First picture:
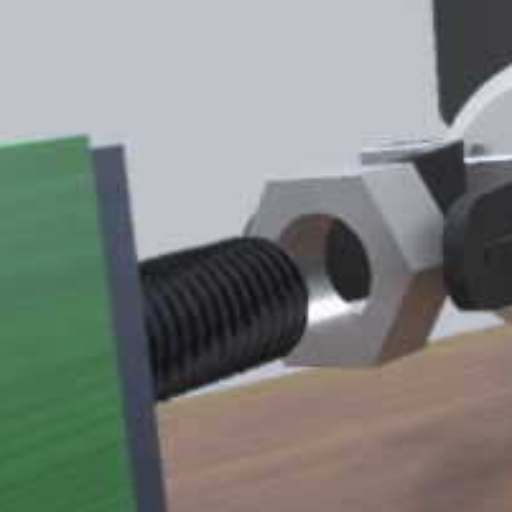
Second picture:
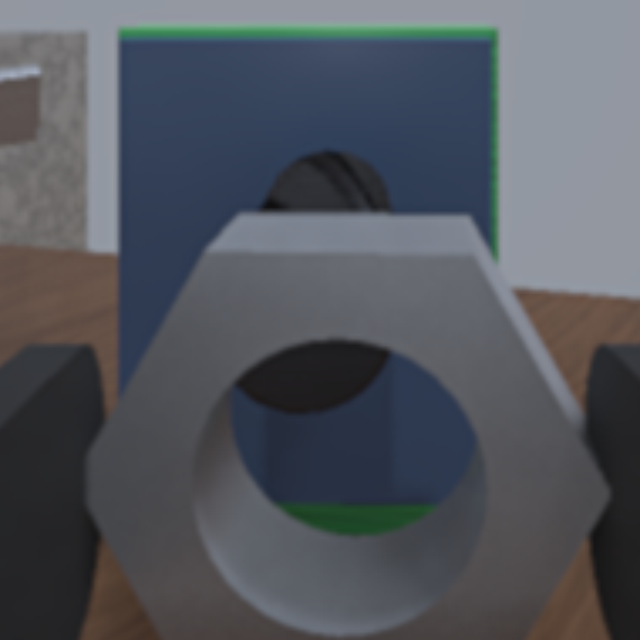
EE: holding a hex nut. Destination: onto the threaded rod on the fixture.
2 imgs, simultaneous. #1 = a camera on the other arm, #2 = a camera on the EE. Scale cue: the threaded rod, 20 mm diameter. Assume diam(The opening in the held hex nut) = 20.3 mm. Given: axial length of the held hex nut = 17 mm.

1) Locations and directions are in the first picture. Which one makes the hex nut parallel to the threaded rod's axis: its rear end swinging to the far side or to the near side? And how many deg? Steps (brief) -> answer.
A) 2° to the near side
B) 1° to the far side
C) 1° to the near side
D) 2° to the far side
Leading end at x=319, y=273
10 mm back along its center line: x=351, y=264
If it were straight, that would be at x=349, y=264
The difference has a component of 2.0 px to the near side
At about 5.0 px/mm, that's 2.0 / 5.0 = 0.4 mm
Its rear end leans asin(0.4 / 10) = 2° that way, so its leading end points to the far side
Answer: D
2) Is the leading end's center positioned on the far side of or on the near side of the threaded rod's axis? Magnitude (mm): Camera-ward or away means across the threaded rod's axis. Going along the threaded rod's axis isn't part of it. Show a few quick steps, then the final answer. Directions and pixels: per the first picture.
The first picture: leading end at x=319, y=273, threaded rod at x=258, y=298
The second picture: leading end at x=354, y=411, threaded rod at x=302, y=321
Let g be the gap along the axis, d the offset away from the first picture's camera, and s the offset downward in the first picture
s ≈ -0.9 mm
In the first picture it looks 11.1 mm out along the axis: 0.56 g - 0.83 d = 11.1
In the second picture it looks 5.8 mm across the axis (right is positive): 1.0 d + 0.02 s = 5.8
Solving: g = 28.4 mm, d = 5.8 mm
Answer: Far side, 5.8 mm
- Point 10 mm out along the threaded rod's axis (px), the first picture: x=292, y=288
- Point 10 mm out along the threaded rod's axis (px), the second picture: x=296, y=347
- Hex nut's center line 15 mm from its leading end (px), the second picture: x=340, y=476
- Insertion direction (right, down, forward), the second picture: [0.03, 0.00, 1.00]
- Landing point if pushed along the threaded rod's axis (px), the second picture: x=360, y=326
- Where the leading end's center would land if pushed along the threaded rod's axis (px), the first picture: x=226, y=302
